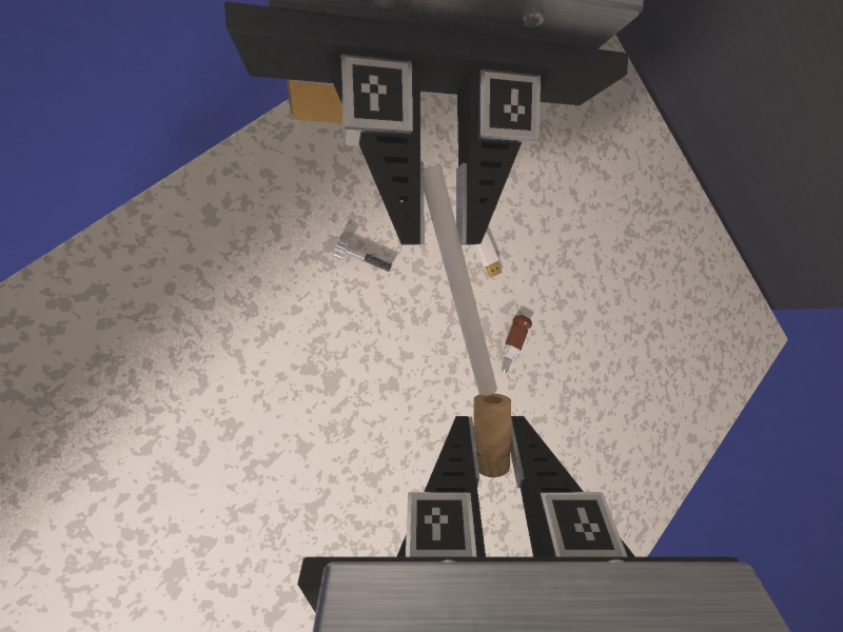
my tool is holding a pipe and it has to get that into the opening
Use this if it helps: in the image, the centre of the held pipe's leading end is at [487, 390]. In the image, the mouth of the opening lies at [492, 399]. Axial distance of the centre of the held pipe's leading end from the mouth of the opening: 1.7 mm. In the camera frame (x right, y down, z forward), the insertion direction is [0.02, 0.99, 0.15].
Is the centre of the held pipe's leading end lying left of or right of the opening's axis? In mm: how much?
left, 1 mm

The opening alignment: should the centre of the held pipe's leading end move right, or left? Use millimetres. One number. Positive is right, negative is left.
1

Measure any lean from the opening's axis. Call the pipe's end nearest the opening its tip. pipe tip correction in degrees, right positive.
-13

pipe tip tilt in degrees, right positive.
13

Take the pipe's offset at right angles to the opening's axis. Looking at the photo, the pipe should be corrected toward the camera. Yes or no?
Yes

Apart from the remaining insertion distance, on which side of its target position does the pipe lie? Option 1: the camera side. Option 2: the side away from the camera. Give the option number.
2
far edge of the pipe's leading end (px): [487, 385]
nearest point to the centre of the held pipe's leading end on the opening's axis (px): [492, 394]

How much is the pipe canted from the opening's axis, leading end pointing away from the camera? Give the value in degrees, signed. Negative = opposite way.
12

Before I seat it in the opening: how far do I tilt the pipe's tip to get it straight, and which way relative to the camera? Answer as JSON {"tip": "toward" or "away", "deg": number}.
{"tip": "toward", "deg": 12}
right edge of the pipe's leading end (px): [497, 388]
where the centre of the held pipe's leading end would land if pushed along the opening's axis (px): [487, 395]
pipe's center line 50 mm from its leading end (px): [449, 244]
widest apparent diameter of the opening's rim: 21 px
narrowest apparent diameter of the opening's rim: 8 px
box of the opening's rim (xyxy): [481, 395, 502, 403]
